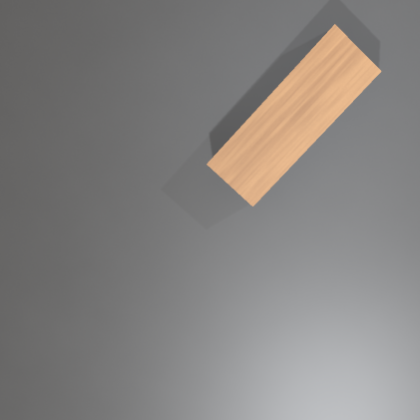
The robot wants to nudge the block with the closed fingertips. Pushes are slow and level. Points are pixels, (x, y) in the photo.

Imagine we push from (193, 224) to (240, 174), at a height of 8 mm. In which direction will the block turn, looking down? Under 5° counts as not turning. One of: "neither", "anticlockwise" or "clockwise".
neither
